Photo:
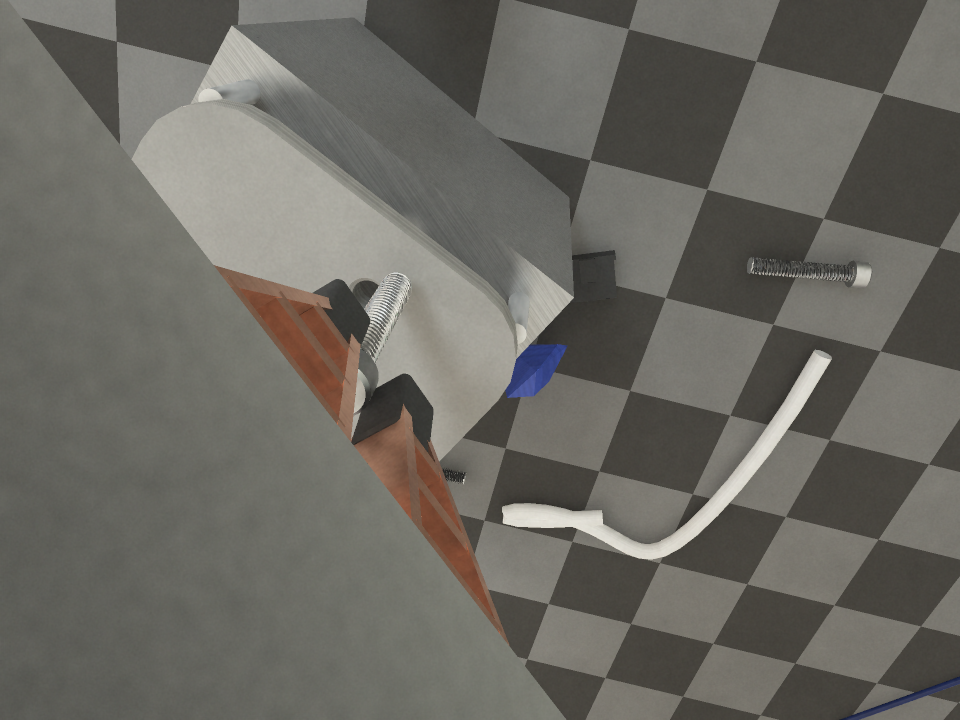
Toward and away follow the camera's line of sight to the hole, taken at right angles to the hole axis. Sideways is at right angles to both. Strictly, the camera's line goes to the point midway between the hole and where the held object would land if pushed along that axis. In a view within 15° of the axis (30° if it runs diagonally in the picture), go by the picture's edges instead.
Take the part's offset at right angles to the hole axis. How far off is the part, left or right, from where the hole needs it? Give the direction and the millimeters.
3.9 mm right
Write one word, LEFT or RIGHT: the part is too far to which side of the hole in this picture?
RIGHT
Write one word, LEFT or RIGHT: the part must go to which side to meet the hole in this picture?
LEFT
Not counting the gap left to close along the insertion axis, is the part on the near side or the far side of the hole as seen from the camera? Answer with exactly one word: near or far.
near
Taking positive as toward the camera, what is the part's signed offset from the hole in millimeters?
+7.6 mm
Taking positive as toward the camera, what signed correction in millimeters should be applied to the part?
-7.6 mm
